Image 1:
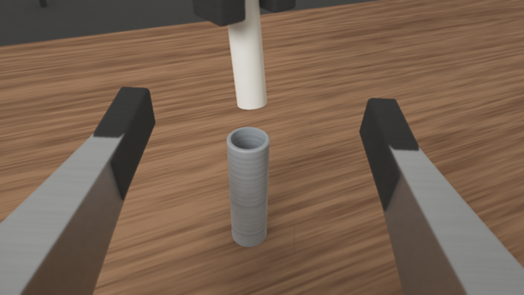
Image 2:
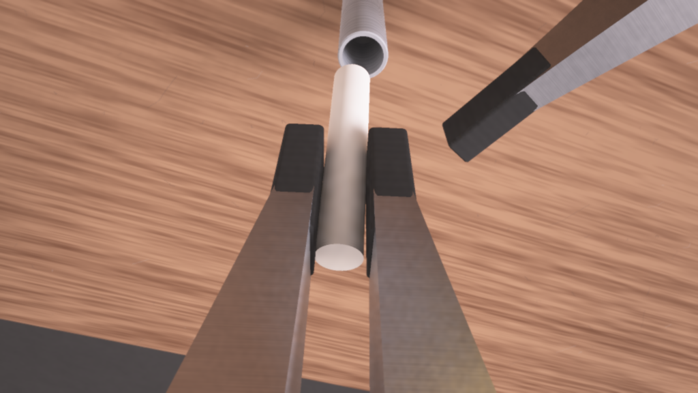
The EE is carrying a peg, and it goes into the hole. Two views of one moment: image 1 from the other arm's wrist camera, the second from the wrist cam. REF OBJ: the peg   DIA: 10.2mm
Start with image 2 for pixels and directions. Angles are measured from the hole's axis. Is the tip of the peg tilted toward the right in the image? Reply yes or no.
yes
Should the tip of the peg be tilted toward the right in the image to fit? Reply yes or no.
no
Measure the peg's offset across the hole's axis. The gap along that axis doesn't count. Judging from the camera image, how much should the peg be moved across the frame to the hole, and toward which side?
3.2 mm toward the right
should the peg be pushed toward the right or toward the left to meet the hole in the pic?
toward the right
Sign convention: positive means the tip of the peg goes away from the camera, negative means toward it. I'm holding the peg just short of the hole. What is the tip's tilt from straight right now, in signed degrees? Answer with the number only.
-10
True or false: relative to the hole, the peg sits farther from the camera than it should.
True
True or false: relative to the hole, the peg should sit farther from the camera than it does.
False
